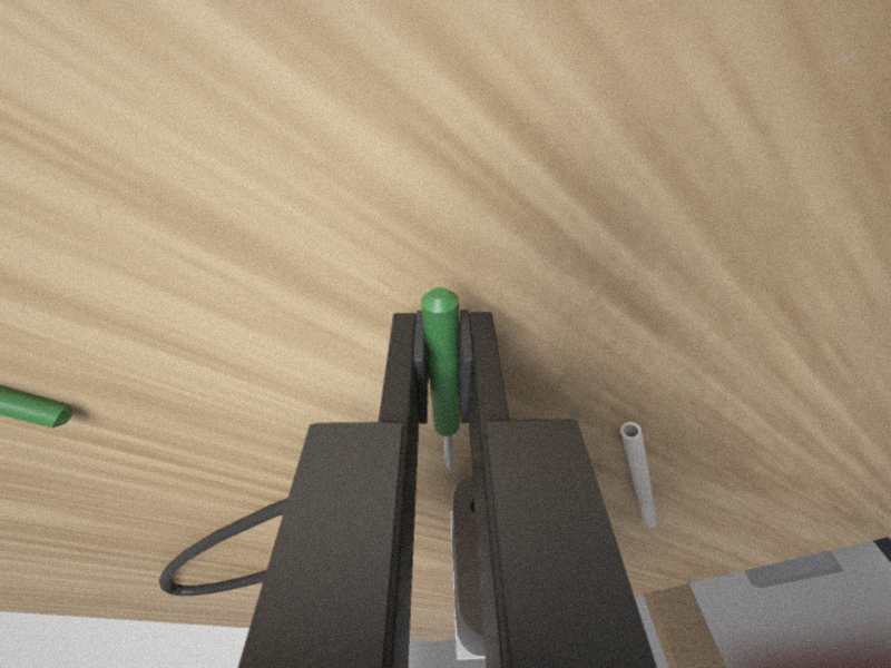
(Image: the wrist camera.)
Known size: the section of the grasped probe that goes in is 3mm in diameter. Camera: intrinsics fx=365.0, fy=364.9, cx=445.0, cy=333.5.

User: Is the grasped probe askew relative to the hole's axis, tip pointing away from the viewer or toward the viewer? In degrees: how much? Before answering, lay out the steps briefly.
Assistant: If it were straight, the grasped probe would be seen about 26° from end-on
It's seen about 25° from end-on
Its rear end leans 26 - 25 = 1° toward the viewer, so its tip points away from the viewer
Answer: away, 1 deg
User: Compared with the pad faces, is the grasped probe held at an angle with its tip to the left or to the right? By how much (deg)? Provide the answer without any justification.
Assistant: right, 2 deg
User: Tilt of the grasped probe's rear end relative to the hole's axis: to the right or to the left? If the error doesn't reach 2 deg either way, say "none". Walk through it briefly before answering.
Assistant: Tip at [449, 469]
50 mm back along its center line: [444, 385]
If it were straight, that would be at [450, 382]
The difference has a component of 4.8 px to the left
At about 3.71 px/mm, that's 4.8 / 3.71 = 1.3 mm
Its rear end leans asin(1.3 / 50) = 1° that way, so its tip points to the right
Answer: none
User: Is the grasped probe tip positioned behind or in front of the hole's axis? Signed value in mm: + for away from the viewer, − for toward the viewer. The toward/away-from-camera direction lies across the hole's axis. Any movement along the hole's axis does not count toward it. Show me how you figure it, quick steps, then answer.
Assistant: Tip at [449, 469], hole at [477, 505]
Gap along the axis ≈ 23.9 mm
Pushed straight in, it lands at [449, 496]
Its miss has a component of 6.0 px away from the viewer
Scale that way ≈ 2.5 px/mm
Offset = 6.0 / 2.5 = 2.4 mm
Answer: +2.4
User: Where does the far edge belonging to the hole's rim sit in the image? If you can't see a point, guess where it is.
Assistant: [477, 498]
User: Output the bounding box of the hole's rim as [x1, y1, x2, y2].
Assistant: [470, 498, 484, 512]
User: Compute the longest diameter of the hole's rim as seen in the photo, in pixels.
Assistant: 14 px
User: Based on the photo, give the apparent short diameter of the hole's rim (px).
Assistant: 13 px
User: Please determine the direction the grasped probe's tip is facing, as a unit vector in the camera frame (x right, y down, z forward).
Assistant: [0.03, 0.71, 0.71]
